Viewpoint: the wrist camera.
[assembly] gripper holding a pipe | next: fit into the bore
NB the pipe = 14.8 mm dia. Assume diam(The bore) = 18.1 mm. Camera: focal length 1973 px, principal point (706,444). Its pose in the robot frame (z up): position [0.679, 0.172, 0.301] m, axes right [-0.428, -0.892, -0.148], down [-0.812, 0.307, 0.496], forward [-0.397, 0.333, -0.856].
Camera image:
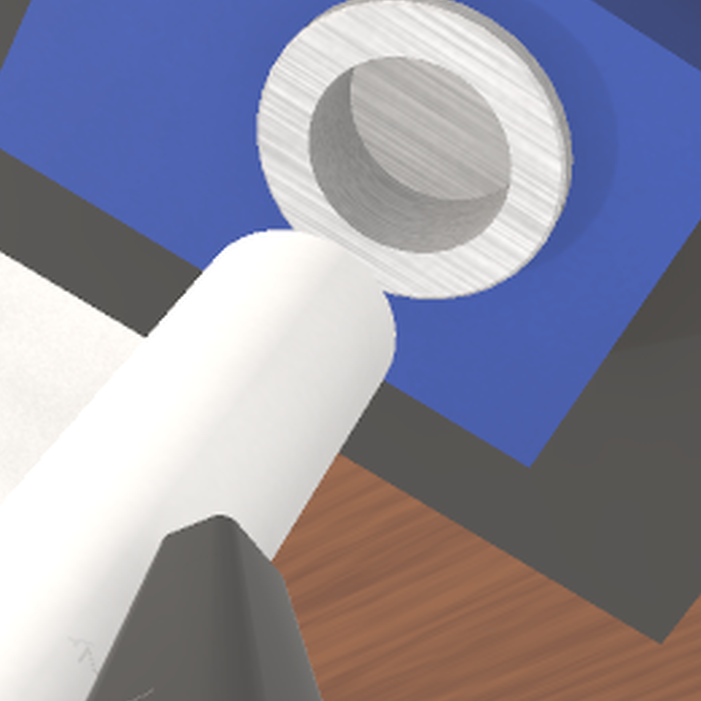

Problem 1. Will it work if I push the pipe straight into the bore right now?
Yes. It's lined up and straight, so guide it straight in.
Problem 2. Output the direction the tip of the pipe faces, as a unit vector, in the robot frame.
[0.00, 0.00, -1.00]
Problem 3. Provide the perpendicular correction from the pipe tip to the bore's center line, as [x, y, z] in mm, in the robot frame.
[0.7, 0.0, 0.0]
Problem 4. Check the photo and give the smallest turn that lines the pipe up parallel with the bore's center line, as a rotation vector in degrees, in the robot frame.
[0, 0, 0]
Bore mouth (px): (409,157)
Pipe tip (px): (297,323)
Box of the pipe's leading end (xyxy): [200, 230, 395, 411]
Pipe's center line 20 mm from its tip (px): (196,460)
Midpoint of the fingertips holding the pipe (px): (79,611)
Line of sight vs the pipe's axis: 33°
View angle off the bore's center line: 28°
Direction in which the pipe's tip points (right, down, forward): [0.15, -0.50, 0.86]
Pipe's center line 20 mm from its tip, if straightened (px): (196,460)
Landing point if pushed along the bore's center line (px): (413,164)
